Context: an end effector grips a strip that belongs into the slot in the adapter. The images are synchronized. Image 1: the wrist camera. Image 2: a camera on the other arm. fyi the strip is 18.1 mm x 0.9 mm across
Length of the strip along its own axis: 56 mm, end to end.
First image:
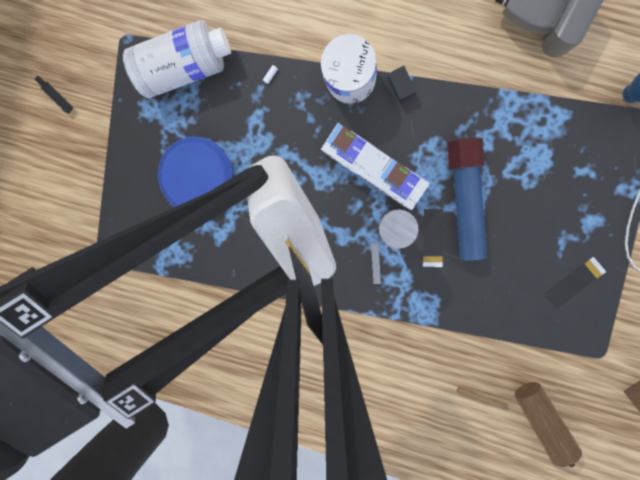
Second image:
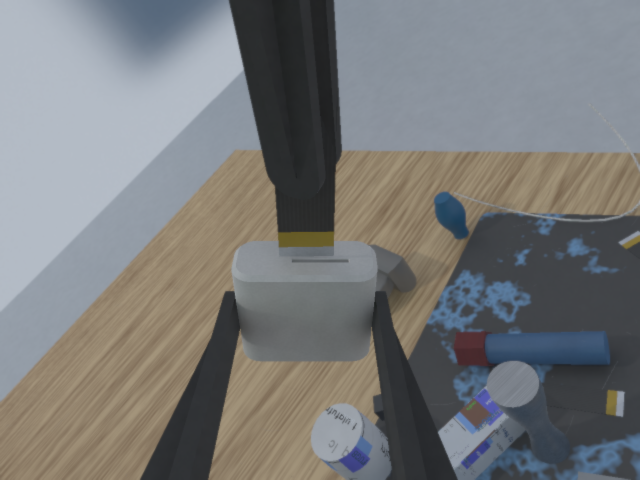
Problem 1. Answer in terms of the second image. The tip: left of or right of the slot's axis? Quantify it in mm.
Left, 4.6 mm

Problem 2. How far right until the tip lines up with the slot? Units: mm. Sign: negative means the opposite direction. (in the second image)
4.6

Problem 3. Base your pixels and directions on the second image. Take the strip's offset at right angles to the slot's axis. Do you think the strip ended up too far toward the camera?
No

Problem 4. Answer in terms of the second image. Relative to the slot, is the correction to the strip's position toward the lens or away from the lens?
Toward the lens

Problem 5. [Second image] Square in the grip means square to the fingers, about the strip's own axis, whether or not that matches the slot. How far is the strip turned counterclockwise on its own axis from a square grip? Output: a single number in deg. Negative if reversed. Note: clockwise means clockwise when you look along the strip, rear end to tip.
26
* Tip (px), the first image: (296,248)
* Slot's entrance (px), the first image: (298,257)
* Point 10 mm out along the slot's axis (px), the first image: (301,270)
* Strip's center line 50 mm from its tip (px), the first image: (317,329)
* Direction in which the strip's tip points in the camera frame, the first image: [-0.18, -0.54, 0.82]
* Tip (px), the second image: (306,255)
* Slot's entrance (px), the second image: (320,260)
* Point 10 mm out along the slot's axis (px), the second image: (320,236)
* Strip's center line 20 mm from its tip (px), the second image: (305,205)
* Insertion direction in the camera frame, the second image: [0.00, 0.78, 0.62]
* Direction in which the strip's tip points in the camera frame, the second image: [0.00, 0.78, 0.62]
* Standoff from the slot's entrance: 0.9 mm
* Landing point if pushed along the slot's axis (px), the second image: (306,257)
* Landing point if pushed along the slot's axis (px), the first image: (296,247)

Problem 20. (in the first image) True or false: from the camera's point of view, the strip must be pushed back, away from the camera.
True

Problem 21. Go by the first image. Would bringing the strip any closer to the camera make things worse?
Yes
